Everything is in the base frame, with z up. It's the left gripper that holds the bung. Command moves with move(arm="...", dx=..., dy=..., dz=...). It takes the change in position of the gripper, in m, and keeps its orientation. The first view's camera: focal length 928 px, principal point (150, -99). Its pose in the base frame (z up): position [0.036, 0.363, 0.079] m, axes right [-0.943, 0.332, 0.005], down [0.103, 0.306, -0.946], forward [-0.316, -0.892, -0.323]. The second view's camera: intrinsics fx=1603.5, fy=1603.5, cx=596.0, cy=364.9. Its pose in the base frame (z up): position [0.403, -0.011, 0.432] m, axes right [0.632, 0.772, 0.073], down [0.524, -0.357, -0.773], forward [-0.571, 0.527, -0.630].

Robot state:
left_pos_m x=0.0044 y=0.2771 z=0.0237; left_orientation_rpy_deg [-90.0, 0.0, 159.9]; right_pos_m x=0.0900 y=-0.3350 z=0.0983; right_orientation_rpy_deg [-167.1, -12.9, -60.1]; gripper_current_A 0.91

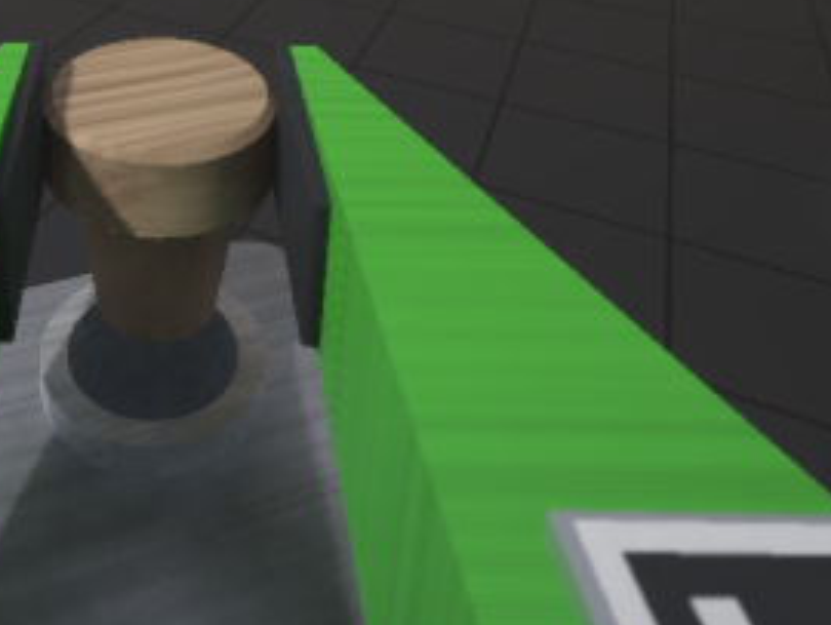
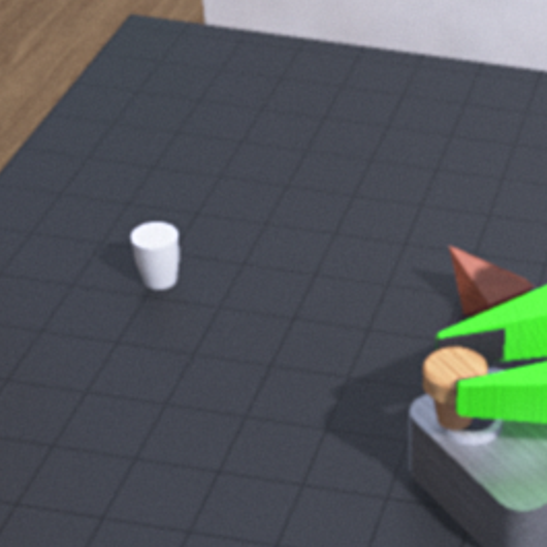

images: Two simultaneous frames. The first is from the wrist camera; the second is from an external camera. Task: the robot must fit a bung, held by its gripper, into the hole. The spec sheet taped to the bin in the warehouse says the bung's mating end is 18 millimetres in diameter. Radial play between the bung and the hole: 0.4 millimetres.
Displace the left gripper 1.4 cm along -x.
move(arm="left", dx=-0.0140, dy=0.0000, dz=0.0000)

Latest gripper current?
0.91 A
